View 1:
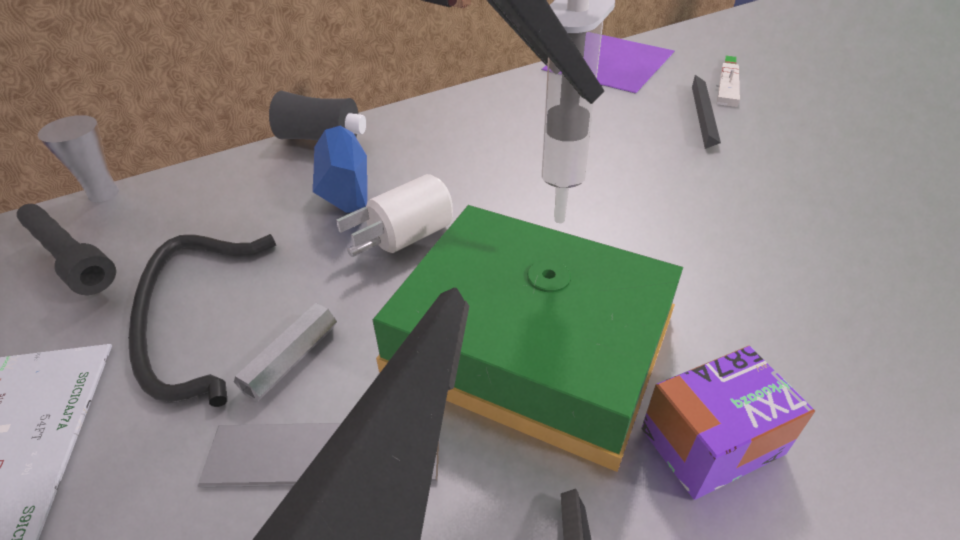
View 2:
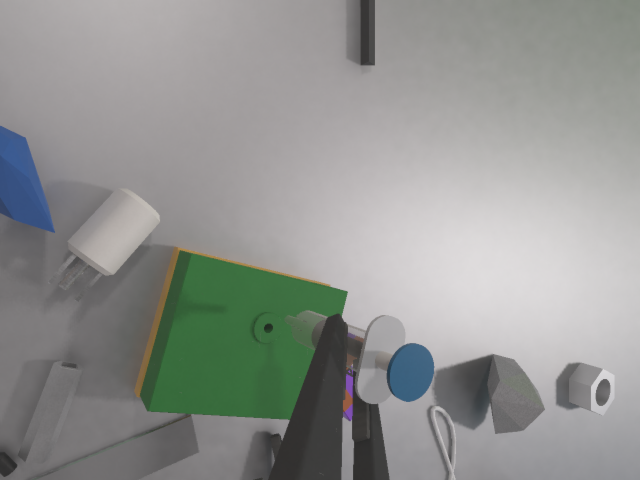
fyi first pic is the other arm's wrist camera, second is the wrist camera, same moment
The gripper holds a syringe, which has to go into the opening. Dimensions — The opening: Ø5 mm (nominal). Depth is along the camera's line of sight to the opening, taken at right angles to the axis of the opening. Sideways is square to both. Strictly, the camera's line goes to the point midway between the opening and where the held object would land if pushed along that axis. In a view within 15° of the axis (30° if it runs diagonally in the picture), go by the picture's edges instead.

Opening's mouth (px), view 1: (548, 274)
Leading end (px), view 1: (559, 220)
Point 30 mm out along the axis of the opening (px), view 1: (555, 208)
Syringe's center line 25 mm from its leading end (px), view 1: (564, 158)
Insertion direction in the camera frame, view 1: [0.01, 0.73, 0.69]
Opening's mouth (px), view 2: (268, 328)
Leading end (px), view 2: (288, 319)
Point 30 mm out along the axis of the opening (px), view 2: (296, 343)
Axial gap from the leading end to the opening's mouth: 19 mm
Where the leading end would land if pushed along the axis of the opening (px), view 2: (271, 311)
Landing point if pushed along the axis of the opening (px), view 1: (555, 259)
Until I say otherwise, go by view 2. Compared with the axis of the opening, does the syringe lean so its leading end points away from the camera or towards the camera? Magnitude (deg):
Away, 1°
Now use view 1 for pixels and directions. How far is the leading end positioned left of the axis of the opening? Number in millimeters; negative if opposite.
-2
